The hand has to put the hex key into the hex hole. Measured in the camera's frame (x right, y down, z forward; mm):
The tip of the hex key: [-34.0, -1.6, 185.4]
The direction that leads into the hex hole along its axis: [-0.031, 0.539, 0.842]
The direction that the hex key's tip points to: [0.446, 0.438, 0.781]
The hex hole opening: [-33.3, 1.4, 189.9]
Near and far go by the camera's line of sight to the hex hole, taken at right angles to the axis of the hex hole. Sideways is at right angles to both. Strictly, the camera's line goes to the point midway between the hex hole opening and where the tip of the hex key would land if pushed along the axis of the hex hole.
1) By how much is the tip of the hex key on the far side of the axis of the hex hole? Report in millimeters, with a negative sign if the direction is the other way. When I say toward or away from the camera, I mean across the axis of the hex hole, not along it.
0.3
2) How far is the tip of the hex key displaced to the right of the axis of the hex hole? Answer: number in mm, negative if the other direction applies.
-0.8
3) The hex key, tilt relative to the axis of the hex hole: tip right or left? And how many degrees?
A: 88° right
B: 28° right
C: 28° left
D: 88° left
B
